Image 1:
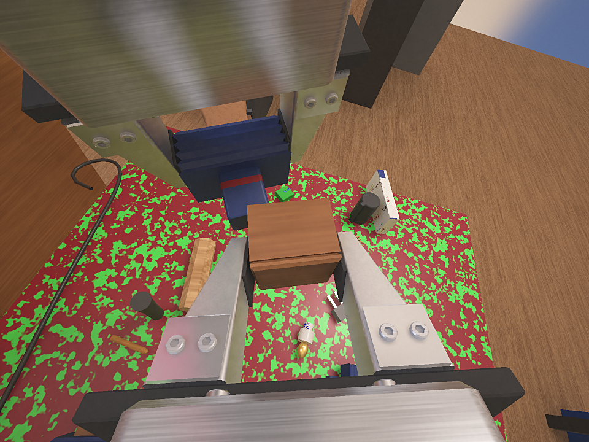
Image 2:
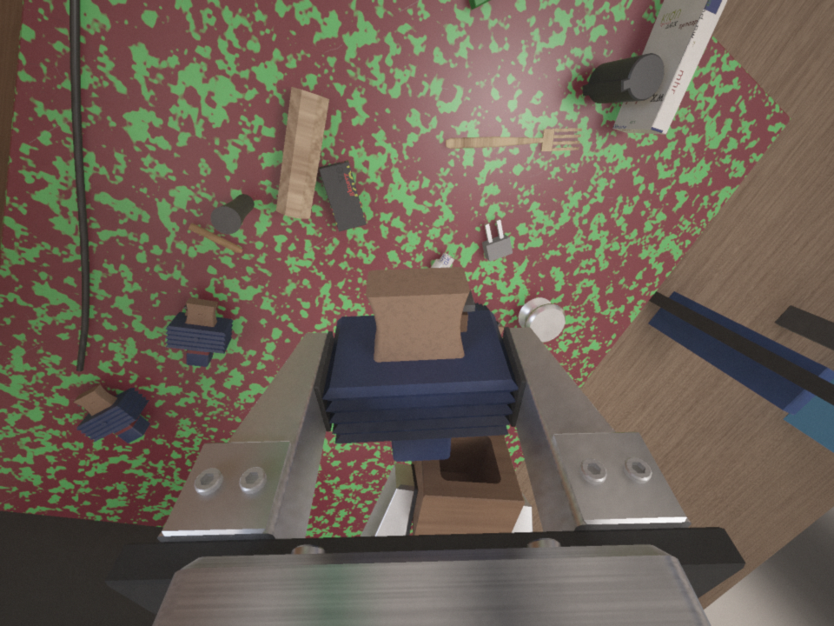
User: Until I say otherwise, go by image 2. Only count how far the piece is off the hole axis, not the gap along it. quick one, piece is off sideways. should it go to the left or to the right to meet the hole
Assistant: to the right
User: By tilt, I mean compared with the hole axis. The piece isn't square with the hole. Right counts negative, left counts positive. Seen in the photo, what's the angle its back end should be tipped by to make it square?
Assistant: -6°
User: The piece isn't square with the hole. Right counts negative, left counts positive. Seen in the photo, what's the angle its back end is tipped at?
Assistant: 6°
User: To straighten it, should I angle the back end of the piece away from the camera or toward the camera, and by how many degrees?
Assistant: Away from the camera, 11 degrees
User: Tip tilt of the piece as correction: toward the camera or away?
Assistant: As correction, the tip should be tilted 11° toward the camera.
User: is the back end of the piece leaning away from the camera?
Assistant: no
